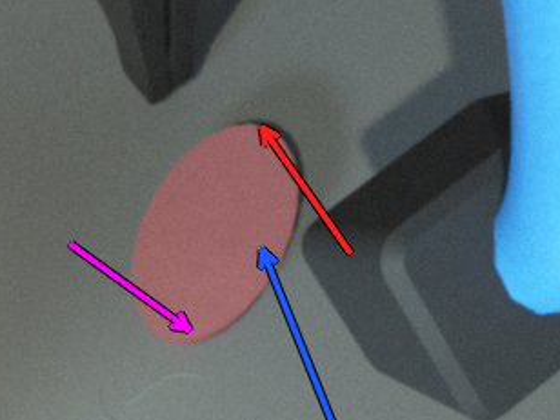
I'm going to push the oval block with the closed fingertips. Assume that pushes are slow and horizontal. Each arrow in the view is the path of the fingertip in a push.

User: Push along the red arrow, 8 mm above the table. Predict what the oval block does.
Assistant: It slides, and turns counterclockwise by about 25° (seen from above).
